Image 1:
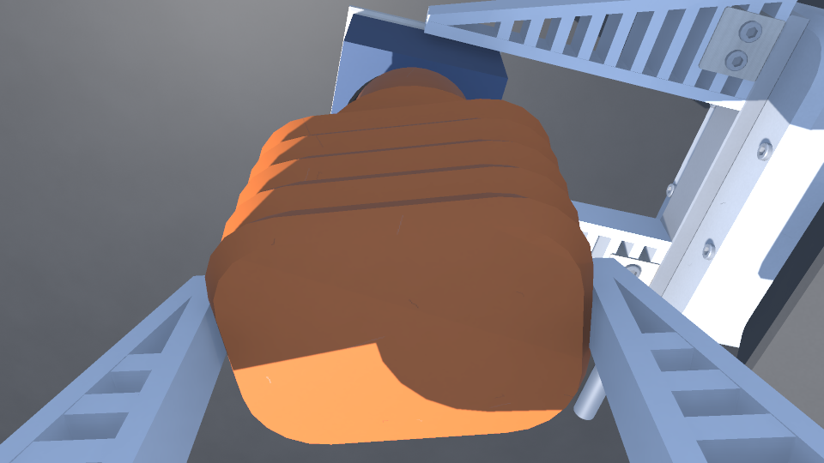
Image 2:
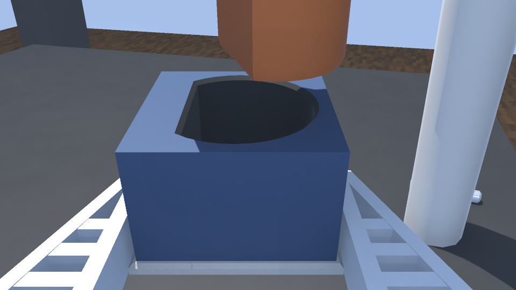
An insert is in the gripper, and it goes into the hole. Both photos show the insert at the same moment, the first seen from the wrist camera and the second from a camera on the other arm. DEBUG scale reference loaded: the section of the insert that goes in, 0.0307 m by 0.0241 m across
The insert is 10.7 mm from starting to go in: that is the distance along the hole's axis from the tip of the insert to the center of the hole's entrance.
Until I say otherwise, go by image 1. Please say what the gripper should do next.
Twist the insert 19.3° clockwise, as seen from its tail end. Shift the insert 8 mm further from the camera. Then push it straight in.
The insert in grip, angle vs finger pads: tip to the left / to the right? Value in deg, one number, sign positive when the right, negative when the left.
0.9
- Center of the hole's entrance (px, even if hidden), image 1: [408, 135]
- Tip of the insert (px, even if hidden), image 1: [411, 124]
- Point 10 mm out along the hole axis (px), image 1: [407, 151]
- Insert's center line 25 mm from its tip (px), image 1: [409, 169]
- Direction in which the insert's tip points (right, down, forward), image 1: [0.01, -0.53, 0.85]
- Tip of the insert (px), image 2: [272, 57]
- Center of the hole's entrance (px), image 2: [237, 103]
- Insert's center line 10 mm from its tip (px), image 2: [273, 9]
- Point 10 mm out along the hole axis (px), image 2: [236, 61]
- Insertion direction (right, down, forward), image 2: [0.00, 0.87, 0.50]
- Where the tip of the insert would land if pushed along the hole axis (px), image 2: [271, 102]
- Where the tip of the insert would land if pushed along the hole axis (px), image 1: [412, 108]
